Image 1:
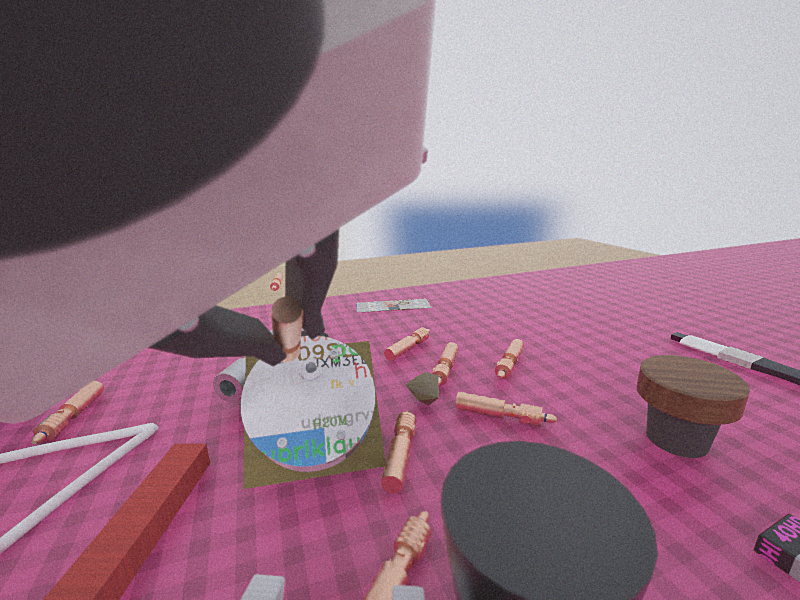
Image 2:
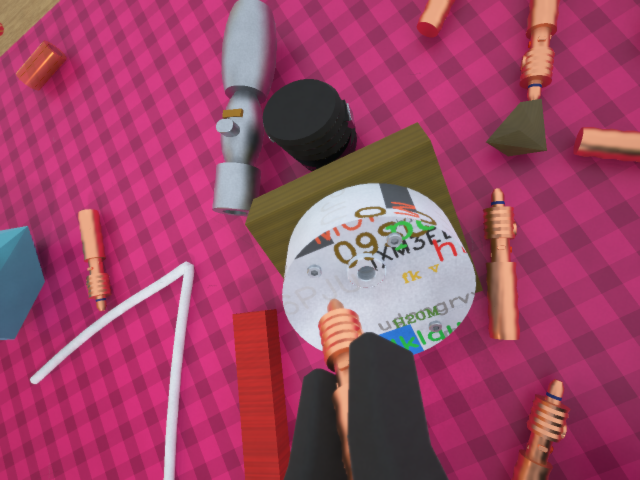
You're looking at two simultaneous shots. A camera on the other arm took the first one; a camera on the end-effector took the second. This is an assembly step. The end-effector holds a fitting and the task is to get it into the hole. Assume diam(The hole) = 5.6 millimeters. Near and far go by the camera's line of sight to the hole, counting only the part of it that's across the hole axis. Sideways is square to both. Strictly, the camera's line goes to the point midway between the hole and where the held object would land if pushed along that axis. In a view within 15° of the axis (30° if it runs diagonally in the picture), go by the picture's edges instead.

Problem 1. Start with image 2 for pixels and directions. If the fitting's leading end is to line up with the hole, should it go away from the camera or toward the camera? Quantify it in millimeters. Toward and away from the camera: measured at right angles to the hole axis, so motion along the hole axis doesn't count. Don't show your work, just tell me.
0 mm

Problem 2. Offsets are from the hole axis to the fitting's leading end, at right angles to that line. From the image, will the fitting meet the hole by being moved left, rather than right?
No

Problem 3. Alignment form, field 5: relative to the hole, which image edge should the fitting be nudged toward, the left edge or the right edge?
Right edge

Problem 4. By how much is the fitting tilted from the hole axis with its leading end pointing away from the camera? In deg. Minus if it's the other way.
-4

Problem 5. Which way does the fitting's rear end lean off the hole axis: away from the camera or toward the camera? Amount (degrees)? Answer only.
4° away

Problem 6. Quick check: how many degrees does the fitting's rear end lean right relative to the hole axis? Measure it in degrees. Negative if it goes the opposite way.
8

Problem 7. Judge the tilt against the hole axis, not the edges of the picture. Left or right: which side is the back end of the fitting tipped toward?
Right
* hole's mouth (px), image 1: (310,367)
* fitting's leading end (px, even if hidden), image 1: (287,354)
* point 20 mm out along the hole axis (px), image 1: (307,353)
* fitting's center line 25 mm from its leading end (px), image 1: (287,338)
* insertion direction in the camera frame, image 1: [-0.12, 0.48, 0.87]
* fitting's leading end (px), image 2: (333,301)
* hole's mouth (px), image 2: (366,273)
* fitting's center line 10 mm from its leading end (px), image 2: (340,328)
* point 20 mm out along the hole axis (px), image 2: (373,320)
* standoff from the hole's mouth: 11 mm
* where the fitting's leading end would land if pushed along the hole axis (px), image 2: (333,276)
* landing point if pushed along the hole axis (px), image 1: (290,363)
